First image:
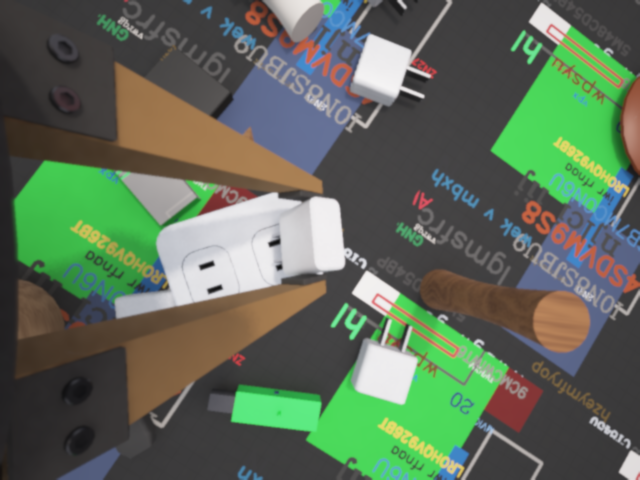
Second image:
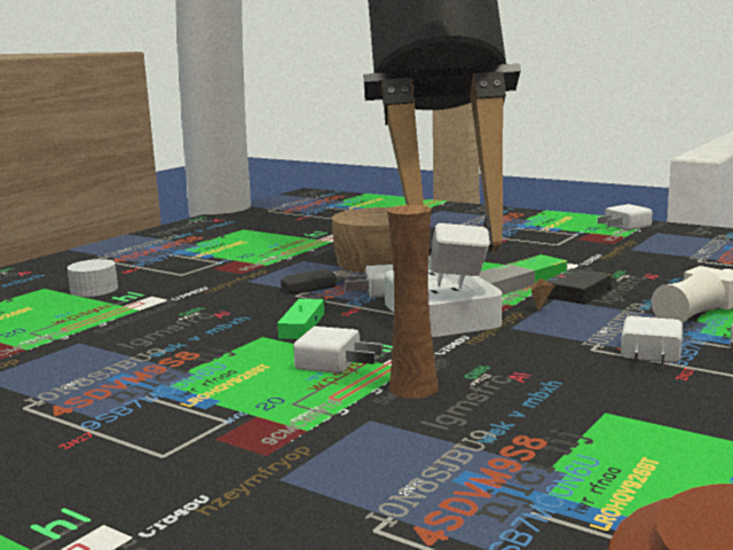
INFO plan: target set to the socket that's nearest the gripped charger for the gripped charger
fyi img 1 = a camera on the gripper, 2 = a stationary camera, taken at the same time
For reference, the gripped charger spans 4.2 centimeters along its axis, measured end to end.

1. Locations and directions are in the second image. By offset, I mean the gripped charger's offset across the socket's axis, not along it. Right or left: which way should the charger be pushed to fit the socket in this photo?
It should be pushed to the left.

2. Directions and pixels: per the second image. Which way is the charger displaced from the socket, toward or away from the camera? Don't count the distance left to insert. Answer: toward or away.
away

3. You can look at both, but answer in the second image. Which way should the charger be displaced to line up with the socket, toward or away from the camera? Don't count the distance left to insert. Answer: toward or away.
toward

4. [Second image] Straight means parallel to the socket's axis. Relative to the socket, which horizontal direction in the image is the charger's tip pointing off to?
Left

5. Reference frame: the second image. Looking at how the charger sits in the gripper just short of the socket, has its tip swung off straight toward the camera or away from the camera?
Its tip has swung 31° away from the camera.

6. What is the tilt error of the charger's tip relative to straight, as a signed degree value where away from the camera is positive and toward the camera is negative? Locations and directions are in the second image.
+31°

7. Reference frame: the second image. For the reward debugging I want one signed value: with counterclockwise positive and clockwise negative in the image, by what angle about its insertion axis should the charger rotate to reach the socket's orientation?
16°

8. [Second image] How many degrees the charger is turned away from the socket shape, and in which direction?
16° clockwise

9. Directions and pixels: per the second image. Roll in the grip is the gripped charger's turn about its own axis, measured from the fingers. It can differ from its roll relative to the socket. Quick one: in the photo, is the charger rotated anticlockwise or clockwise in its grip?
It's rotated clockwise in its grip.

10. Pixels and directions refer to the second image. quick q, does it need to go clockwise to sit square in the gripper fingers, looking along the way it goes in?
no

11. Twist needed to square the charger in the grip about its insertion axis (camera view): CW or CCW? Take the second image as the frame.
CCW
